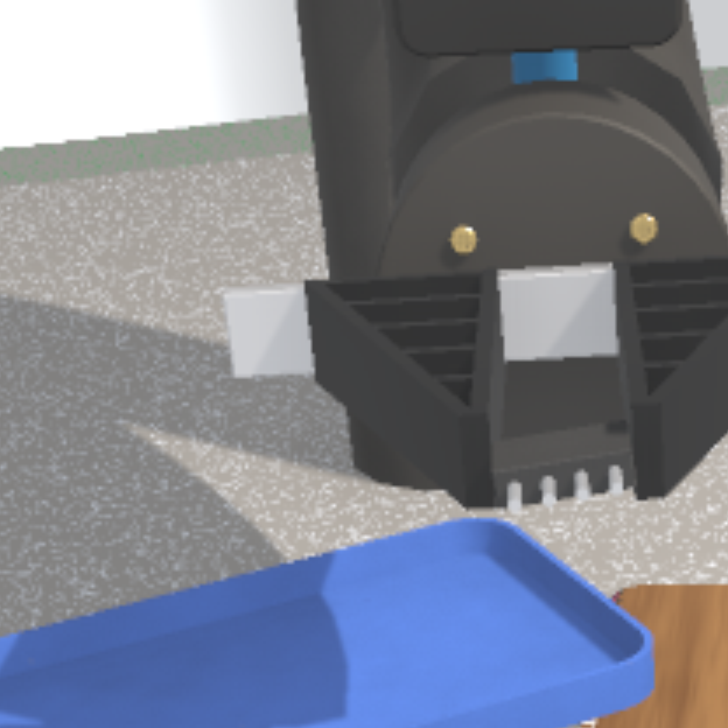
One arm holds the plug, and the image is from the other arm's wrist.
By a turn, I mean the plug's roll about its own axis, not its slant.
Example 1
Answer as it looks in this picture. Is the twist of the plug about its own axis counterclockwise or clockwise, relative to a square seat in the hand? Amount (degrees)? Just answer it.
6° counterclockwise
